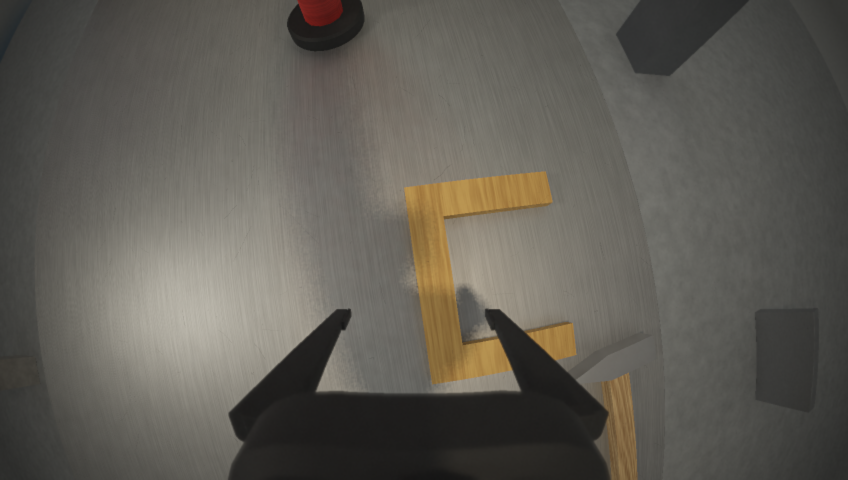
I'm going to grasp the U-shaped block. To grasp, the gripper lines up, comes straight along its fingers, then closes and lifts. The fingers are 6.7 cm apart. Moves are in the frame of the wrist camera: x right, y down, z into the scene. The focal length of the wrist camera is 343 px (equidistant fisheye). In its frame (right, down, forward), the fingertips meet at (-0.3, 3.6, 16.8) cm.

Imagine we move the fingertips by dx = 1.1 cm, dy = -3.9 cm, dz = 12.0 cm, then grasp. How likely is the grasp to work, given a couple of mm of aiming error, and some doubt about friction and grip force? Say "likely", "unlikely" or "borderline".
borderline

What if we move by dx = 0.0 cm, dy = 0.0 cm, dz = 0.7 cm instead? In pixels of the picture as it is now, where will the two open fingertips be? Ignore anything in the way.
(354, 309) and (482, 309)

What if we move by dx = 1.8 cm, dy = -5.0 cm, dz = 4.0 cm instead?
(393, 217) and (502, 217)
